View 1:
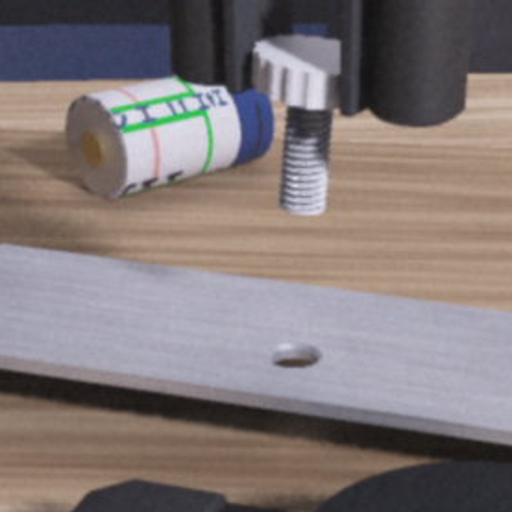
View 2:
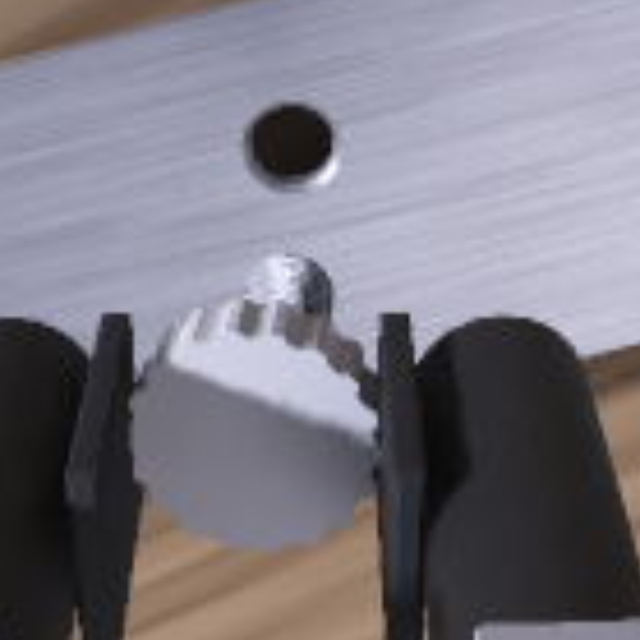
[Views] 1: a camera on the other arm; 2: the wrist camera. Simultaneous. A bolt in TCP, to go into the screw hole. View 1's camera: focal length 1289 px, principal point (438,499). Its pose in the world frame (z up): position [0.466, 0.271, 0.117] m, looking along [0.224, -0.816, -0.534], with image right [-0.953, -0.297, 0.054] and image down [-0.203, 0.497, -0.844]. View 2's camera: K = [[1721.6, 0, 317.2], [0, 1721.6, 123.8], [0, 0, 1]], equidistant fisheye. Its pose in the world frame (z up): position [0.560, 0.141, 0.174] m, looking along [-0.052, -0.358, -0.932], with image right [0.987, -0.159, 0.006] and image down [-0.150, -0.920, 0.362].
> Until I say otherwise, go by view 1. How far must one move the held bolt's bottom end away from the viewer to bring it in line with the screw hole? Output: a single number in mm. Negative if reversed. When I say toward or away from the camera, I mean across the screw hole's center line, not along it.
-2
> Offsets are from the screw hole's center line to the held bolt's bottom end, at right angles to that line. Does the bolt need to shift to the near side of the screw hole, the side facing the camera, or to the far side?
near
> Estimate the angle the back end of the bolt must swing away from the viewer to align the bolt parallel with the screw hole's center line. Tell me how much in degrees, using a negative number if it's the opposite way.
3
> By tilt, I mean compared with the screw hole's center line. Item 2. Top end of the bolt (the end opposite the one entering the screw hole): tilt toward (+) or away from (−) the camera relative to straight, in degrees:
3°
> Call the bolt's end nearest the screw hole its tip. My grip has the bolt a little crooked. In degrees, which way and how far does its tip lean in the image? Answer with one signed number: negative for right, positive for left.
5°
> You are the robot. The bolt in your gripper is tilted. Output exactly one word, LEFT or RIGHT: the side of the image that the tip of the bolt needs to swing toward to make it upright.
RIGHT
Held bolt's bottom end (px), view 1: (301,206)
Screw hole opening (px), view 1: (294,355)
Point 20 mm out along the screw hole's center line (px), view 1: (293,249)
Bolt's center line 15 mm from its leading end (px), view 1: (309,120)
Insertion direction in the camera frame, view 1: [-0.05, 0.84, 0.53]
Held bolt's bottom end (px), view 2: (290,292)
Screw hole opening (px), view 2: (292,148)
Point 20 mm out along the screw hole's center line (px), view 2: (291,231)
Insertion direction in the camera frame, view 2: [-0.01, -0.36, 0.93]
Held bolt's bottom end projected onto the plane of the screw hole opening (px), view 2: (292,172)
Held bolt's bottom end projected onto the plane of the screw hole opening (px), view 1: (301,350)
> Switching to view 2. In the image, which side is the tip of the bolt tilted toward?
Right
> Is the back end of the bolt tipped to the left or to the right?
left
